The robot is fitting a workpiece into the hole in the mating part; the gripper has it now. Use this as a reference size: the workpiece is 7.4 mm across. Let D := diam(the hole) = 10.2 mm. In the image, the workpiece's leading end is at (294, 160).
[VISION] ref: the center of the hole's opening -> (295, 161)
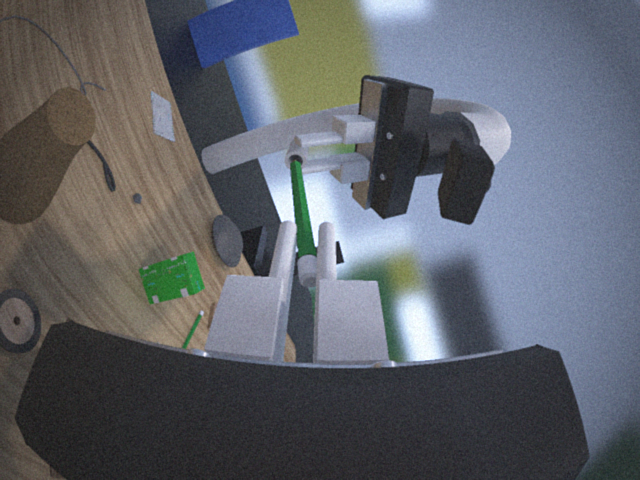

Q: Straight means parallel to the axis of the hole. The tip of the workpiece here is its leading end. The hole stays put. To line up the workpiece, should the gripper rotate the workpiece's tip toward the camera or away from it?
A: Rotate the tip 3° toward the camera.
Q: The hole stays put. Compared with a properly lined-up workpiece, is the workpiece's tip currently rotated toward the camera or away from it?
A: The tip is rotated 3° away from the camera.
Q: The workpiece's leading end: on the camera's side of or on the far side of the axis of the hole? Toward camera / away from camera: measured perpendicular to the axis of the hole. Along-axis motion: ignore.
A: Camera's side
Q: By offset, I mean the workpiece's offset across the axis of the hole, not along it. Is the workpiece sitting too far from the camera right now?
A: No
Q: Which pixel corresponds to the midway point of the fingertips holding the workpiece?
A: (307, 234)
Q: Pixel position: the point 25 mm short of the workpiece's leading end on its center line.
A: (296, 177)
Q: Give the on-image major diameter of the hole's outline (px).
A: 15 px
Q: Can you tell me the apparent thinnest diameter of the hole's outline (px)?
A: 14 px
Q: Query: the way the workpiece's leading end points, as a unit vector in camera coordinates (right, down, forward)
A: [-0.14, -0.67, 0.73]
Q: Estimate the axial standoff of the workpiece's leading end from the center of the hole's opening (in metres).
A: 0.0073 m
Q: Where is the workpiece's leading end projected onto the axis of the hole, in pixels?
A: (294, 165)
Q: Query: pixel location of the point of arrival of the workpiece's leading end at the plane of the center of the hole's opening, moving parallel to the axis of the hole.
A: (295, 155)
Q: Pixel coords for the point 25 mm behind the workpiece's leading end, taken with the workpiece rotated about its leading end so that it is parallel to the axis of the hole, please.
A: (289, 177)
